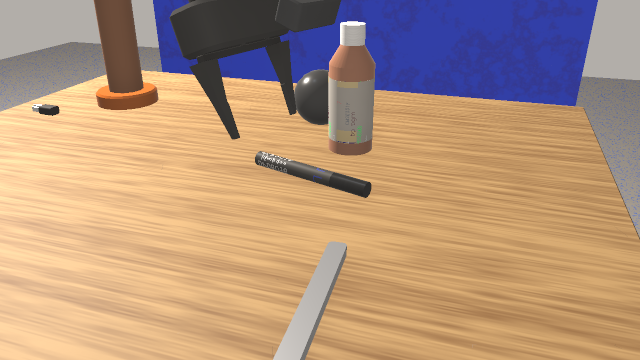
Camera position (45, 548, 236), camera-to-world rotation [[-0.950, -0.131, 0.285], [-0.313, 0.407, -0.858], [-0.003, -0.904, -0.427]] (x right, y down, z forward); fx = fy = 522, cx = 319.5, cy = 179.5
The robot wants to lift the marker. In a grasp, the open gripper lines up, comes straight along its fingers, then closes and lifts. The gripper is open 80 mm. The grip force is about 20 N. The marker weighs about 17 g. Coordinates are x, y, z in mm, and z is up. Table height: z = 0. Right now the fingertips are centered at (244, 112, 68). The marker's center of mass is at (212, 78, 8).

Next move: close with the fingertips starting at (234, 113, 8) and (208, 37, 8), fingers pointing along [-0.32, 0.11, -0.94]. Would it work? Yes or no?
Yes
